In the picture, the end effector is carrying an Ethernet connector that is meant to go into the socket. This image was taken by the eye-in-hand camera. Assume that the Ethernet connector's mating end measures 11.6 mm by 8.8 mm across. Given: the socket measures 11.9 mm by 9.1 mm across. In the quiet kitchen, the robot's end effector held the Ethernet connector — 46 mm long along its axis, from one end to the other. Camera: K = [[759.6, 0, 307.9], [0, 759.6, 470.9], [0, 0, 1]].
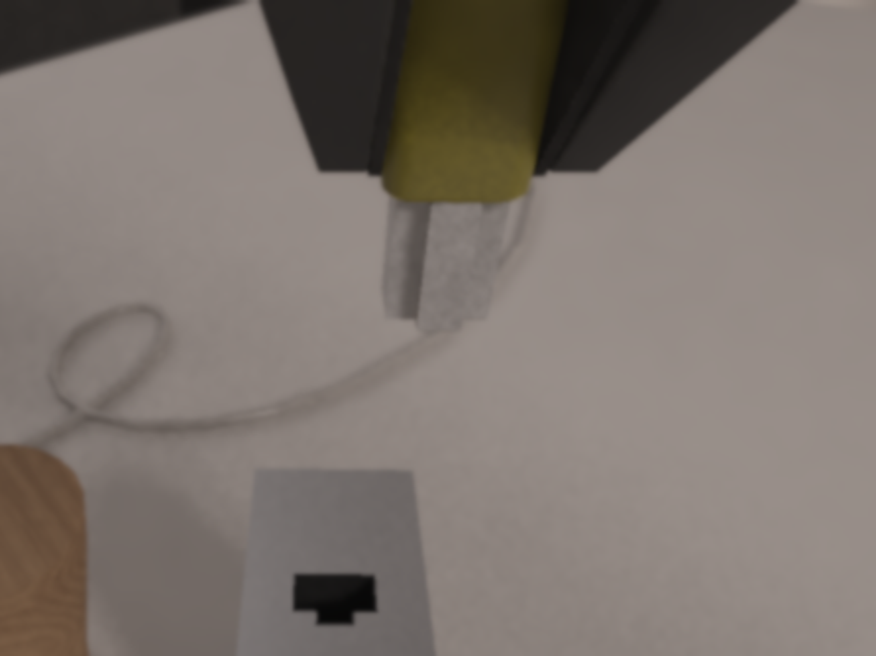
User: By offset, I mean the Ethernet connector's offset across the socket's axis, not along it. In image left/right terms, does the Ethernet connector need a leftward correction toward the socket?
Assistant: Yes

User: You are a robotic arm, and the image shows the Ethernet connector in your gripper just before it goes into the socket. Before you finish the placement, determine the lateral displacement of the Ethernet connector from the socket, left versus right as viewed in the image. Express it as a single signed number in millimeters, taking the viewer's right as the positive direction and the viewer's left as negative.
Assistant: +9 mm

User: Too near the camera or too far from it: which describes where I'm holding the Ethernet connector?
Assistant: Too far from it.

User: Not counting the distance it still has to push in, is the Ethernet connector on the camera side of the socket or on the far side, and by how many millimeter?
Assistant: On the far side, 12 mm.

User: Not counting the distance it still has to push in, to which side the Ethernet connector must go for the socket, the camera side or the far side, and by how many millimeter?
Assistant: To the camera side, 12 mm.
